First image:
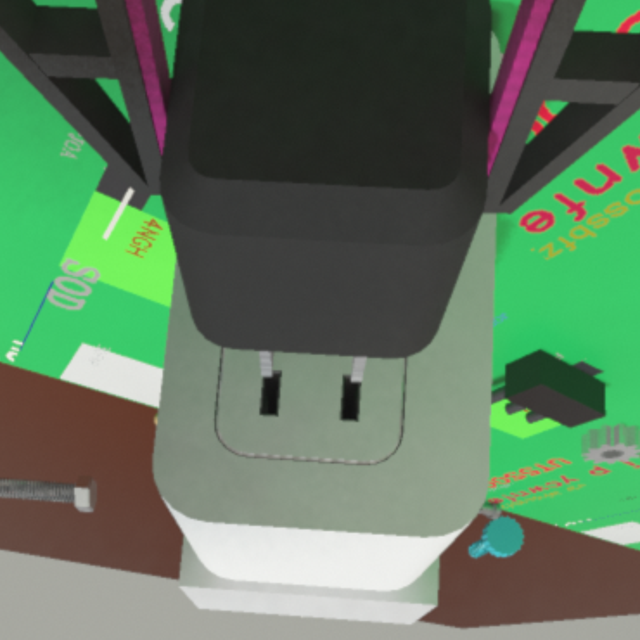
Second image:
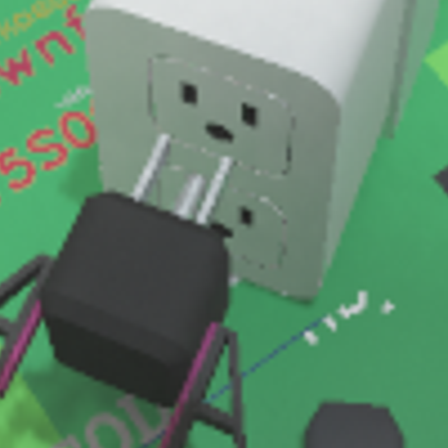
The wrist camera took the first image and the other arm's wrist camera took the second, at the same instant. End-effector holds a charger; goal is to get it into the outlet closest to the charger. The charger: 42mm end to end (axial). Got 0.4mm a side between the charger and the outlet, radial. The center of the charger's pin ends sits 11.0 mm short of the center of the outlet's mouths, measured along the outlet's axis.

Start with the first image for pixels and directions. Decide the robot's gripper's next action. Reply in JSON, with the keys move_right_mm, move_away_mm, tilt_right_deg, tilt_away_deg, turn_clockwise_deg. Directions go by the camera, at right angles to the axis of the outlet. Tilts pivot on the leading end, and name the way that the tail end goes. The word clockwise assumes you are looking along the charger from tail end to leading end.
{"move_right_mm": 0.0, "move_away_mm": -0.2, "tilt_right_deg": 0, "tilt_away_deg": 0, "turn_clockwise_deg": 0}
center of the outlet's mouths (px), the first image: (312, 365)
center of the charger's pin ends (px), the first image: (315, 326)
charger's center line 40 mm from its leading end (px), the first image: (329, 79)
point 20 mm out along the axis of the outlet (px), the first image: (317, 291)
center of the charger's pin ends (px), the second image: (197, 165)
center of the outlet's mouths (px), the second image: (219, 117)
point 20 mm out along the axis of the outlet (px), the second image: (179, 204)
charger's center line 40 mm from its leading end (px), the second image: (112, 355)
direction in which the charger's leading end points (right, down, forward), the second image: [0.40, -0.71, 0.58]
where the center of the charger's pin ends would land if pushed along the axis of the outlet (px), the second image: (219, 118)
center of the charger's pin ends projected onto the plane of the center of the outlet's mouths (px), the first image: (313, 363)

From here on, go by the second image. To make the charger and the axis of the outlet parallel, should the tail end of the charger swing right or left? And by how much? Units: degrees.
0°
